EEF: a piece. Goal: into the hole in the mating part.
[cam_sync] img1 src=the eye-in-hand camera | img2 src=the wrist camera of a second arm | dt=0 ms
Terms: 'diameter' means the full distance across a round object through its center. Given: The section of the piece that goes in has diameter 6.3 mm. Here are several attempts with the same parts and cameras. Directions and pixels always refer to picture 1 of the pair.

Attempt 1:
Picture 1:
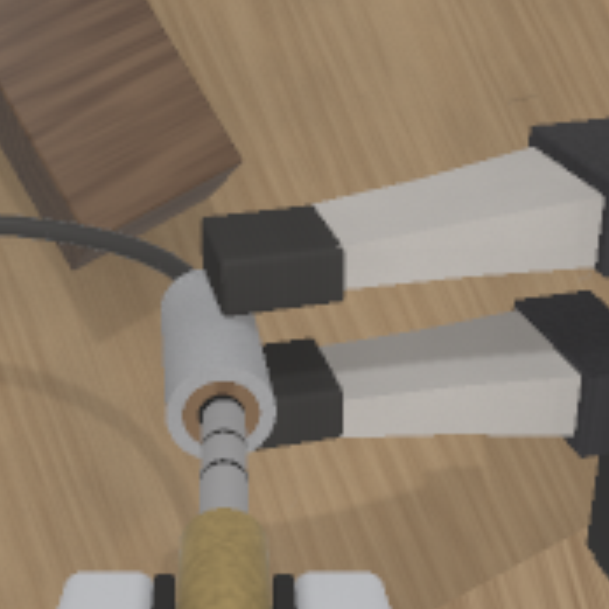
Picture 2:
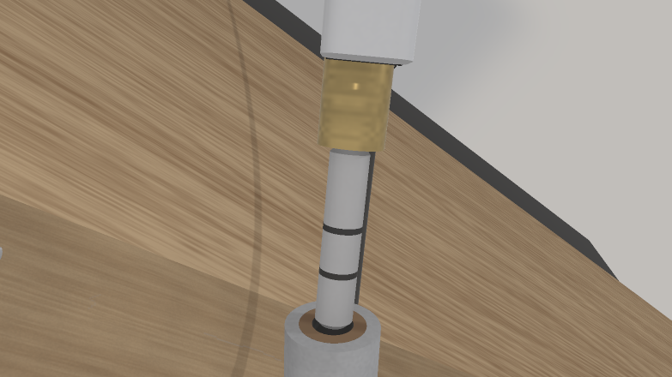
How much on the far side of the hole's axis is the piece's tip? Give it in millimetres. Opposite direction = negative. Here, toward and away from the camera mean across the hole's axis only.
0.0

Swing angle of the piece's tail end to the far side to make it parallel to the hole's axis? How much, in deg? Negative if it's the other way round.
4

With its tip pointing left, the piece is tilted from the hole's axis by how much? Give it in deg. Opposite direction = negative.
-4

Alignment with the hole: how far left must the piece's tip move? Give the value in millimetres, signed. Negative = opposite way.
0.4

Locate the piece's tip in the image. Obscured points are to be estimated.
(223, 415)

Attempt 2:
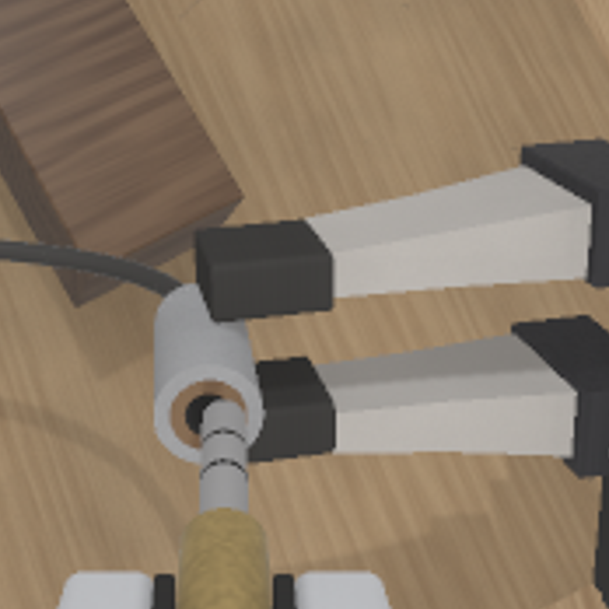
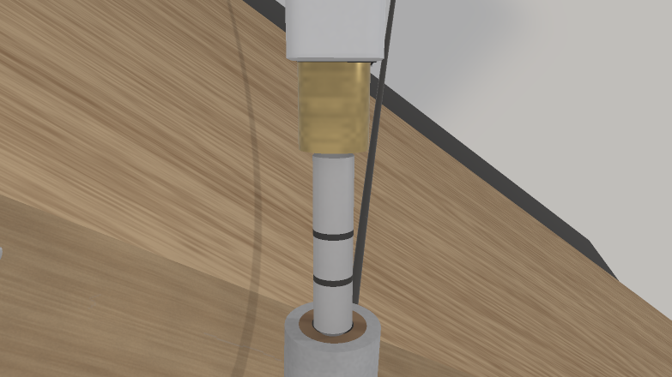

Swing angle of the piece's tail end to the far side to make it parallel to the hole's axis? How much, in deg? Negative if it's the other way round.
-2

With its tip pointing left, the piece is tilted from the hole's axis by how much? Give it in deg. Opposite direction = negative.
-4

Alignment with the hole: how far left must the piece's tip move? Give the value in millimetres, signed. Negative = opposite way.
2.2

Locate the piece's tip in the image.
(223, 415)

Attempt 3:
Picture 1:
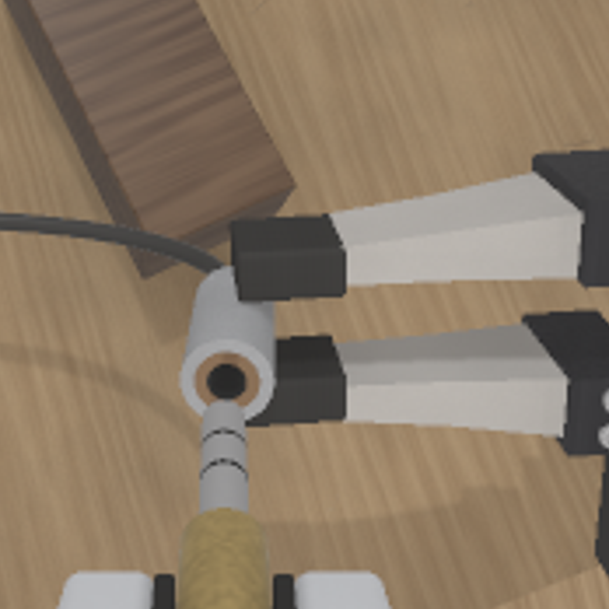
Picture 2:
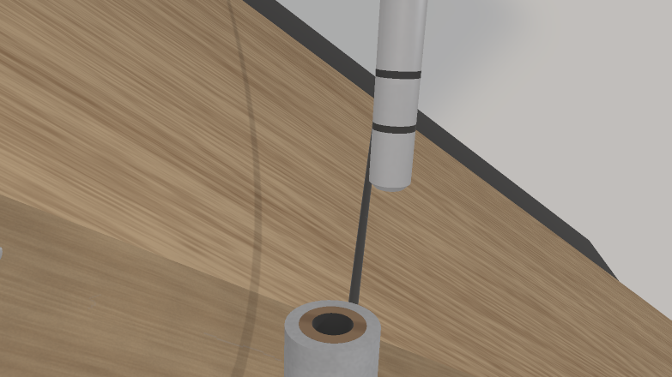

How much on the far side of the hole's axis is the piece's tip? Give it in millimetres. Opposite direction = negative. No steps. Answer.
-7.9

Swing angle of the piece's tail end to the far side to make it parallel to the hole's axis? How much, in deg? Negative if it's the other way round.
0

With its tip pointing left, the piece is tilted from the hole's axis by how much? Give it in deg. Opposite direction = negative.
3

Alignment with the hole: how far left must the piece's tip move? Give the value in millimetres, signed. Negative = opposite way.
0.0

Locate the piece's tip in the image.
(223, 415)

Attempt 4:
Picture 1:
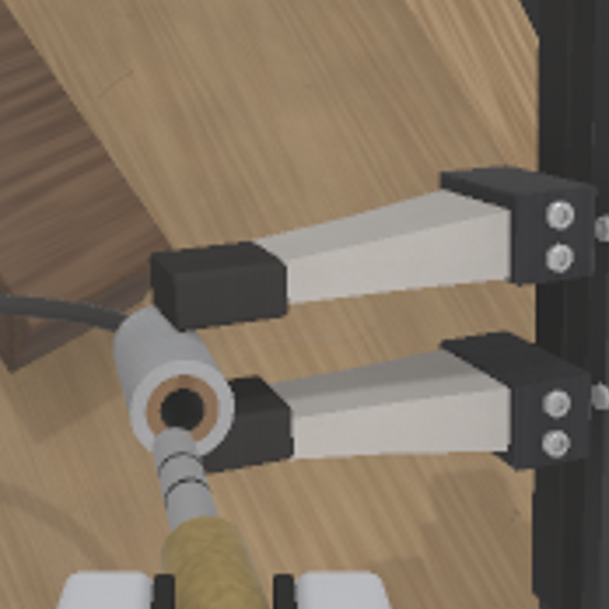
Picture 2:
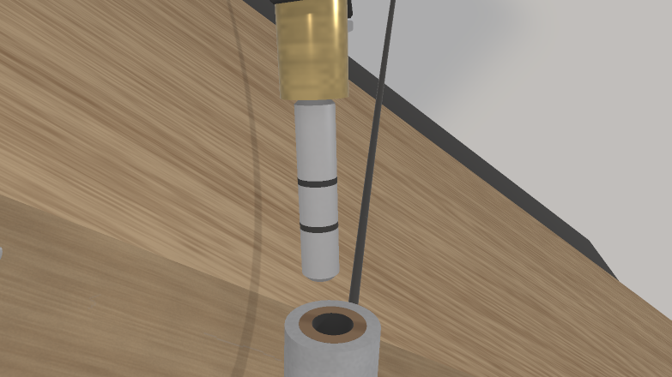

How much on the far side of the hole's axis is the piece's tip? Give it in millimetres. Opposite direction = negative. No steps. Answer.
1.4

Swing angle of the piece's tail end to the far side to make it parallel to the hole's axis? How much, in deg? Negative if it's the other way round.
-3

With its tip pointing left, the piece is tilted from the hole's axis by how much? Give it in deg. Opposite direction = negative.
-2

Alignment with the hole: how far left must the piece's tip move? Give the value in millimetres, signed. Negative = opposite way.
-3.3

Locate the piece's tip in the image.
(172, 444)

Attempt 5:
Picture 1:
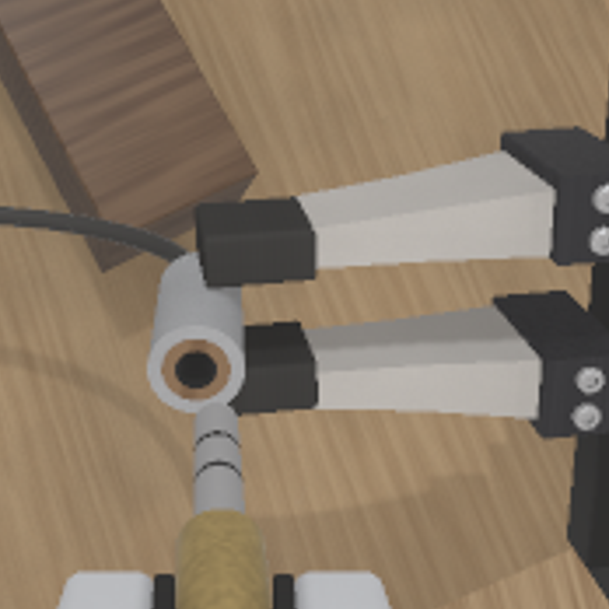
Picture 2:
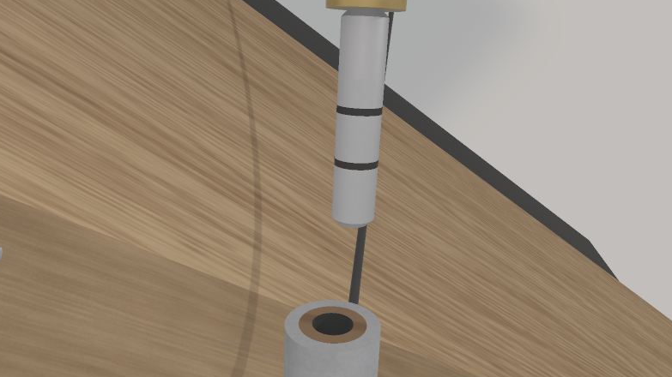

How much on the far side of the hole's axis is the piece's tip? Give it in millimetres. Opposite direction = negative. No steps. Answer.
-2.5

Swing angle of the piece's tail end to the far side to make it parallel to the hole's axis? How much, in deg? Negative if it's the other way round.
1

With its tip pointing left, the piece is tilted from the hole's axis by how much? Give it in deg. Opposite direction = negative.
1

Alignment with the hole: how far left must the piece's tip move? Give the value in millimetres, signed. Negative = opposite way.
3.4

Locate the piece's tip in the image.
(216, 418)
